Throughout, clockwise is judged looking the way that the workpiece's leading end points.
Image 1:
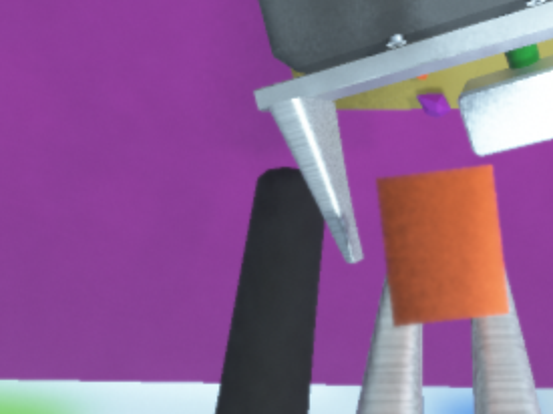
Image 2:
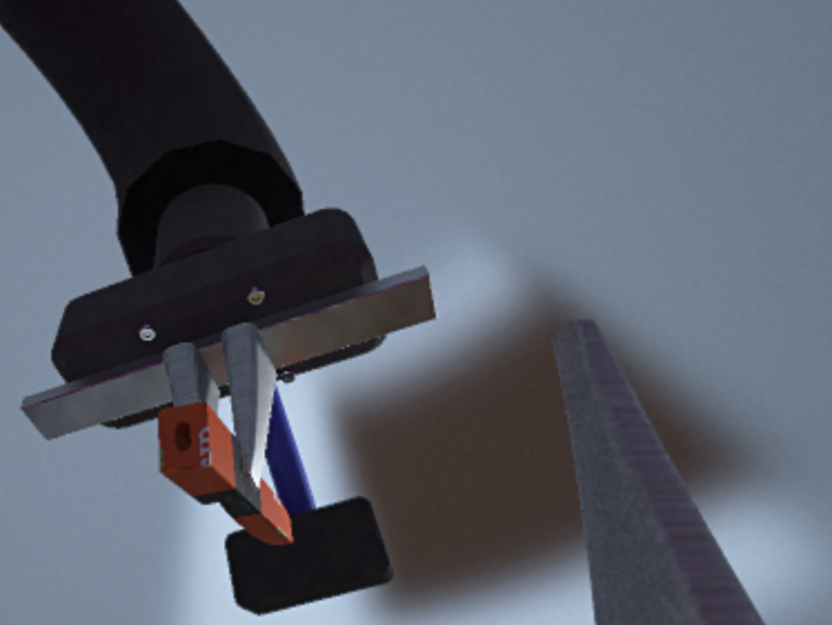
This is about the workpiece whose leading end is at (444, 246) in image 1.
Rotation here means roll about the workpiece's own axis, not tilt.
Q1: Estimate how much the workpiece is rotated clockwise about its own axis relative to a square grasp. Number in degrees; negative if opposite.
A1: -6
